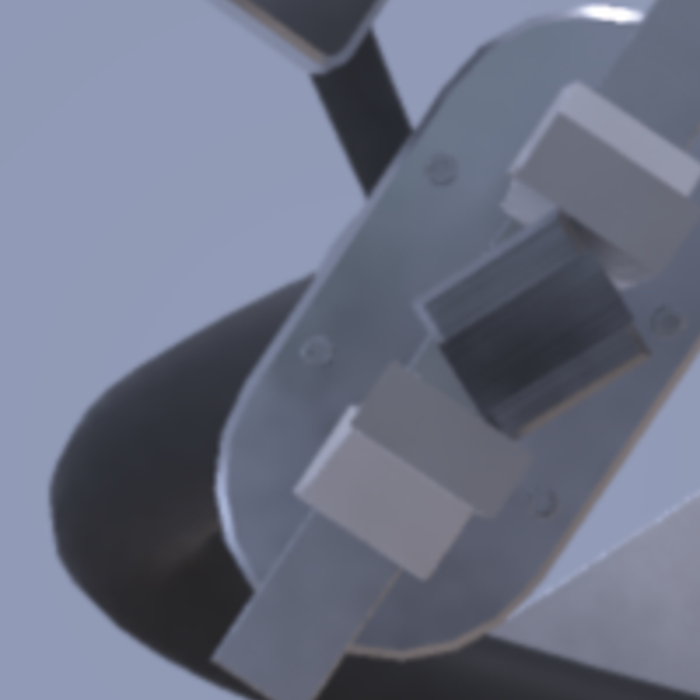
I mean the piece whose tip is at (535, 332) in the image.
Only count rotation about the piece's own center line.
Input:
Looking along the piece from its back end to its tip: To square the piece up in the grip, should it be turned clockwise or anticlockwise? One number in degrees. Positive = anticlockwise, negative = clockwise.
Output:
-24
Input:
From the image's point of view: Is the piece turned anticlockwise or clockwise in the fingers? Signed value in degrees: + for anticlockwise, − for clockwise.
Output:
-24
